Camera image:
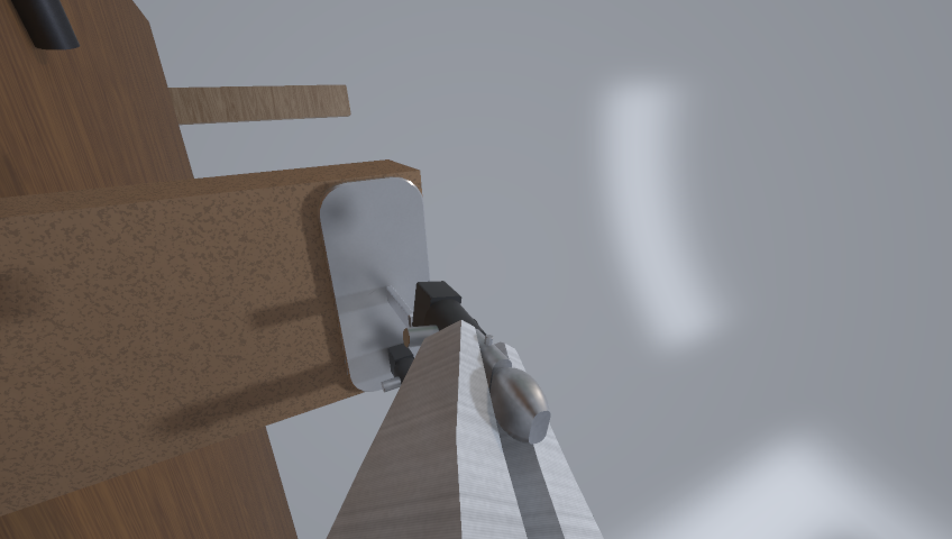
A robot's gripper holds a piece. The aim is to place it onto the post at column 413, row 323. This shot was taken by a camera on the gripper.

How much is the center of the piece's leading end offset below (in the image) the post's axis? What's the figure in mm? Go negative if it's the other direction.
-21.4
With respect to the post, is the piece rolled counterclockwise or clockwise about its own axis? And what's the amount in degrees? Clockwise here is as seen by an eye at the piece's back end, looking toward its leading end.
Clockwise, 11 degrees
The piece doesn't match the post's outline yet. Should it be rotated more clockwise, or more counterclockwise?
It should be rotated more counterclockwise.
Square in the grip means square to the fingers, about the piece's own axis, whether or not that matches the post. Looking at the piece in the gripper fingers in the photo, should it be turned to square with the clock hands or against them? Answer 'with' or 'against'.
with
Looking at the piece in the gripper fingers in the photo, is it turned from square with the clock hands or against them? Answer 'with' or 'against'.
against
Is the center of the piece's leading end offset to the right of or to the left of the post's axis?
Left
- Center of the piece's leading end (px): (428, 303)
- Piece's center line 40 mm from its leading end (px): (511, 396)
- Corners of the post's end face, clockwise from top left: (410, 316), (414, 315), (415, 330), (412, 331)
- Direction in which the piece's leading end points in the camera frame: [-0.46, -0.33, 0.82]
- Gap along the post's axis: 28.7 mm
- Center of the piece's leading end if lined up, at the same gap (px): (448, 368)
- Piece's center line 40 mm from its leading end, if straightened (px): (513, 393)
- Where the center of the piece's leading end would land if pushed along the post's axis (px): (394, 267)
